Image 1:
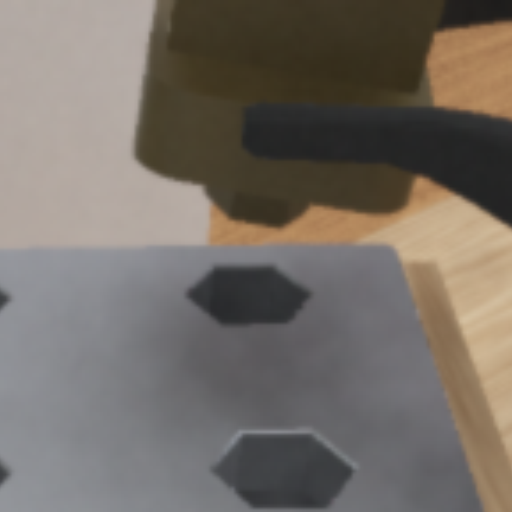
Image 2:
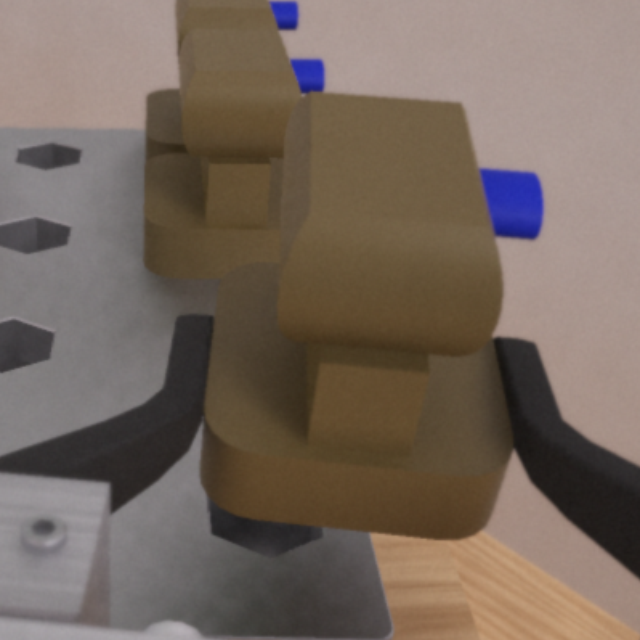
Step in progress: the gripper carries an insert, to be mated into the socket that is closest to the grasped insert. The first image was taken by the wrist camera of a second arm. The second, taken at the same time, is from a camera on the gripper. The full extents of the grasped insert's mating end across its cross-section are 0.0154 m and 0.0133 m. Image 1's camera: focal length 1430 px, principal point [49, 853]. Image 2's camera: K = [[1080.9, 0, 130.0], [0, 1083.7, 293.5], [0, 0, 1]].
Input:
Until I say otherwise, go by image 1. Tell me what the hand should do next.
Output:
Swing the insert's rear end 8° left, pivoting on its bottom. Turn it 7° counterclockwise, as seen from its rear end. Shift the insert 8.7 mm closer to the camera. Then slide it straight in.
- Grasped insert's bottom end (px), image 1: [255, 204]
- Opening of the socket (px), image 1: [249, 293]
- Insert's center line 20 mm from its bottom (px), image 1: [291, 54]
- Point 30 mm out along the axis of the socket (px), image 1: [272, 72]
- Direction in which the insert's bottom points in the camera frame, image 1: [-0.13, 0.64, 0.76]
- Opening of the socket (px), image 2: [264, 511]
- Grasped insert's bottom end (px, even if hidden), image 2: [333, 467]
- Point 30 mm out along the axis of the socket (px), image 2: [280, 330]
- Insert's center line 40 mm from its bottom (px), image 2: [378, 223]
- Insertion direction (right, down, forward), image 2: [-0.01, 0.87, 0.50]
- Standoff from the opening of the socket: 8.7 mm
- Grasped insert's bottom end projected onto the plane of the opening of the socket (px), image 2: [327, 516]
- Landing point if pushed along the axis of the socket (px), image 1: [249, 262]
